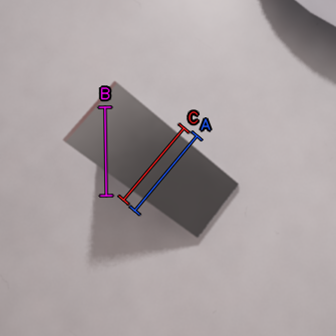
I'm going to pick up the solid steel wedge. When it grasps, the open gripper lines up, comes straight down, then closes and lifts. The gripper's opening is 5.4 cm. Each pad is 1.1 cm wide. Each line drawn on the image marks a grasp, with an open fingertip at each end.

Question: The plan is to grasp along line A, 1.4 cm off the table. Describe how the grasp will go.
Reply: It's held firmly, and lifts cleanly.
